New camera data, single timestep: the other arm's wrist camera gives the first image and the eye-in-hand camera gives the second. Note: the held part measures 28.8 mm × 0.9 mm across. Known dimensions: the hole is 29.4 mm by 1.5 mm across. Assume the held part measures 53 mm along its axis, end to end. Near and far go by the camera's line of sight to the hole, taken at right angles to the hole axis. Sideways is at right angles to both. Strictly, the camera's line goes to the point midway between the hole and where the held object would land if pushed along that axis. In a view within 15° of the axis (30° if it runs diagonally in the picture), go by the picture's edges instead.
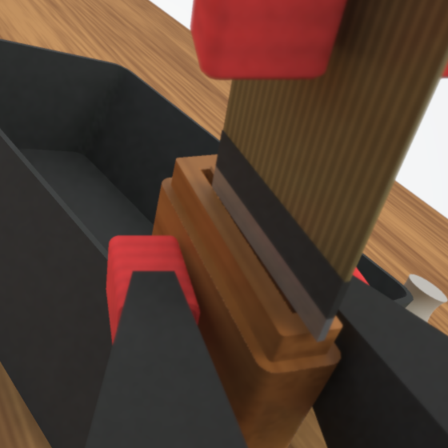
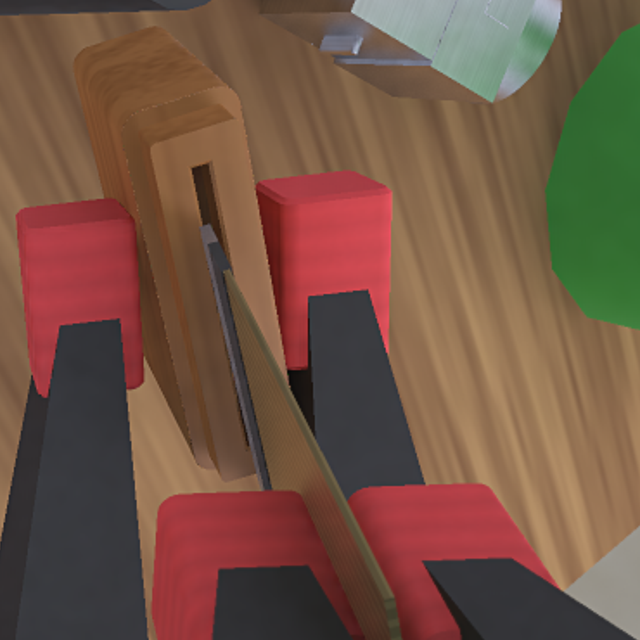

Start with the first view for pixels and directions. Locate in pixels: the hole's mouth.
(245, 229)
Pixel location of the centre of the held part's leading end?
(260, 252)
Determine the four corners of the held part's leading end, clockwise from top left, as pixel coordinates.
(212, 188), (218, 187), (322, 338), (315, 339)
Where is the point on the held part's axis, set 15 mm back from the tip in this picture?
(286, 159)
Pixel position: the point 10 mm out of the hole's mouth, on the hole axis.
(265, 170)
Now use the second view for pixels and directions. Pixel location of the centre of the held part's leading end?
(236, 363)
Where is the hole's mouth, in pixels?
(229, 315)
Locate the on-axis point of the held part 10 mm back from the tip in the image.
(259, 415)
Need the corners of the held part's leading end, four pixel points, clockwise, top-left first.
(199, 230), (210, 227), (267, 480), (258, 483)
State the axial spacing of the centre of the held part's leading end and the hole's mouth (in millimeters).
0.2
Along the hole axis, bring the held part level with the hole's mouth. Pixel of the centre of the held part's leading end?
(235, 362)
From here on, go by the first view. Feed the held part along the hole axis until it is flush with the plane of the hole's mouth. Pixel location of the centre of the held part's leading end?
(259, 254)
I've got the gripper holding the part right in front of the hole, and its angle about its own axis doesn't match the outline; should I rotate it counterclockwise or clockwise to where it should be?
Rotate it 2° clockwise.
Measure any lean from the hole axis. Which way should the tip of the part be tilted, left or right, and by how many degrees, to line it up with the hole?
Left, 3 degrees
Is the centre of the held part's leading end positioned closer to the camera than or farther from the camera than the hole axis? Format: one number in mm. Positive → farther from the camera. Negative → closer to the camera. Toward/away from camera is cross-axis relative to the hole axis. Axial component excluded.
-4.1
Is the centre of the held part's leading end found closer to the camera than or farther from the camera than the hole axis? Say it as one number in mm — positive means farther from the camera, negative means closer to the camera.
-4.1
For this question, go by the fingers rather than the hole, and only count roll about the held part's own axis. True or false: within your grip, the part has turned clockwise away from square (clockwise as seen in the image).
False
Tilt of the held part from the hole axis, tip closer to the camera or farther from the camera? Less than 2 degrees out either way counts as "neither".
Farther
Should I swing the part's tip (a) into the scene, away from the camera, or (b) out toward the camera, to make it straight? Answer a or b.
b
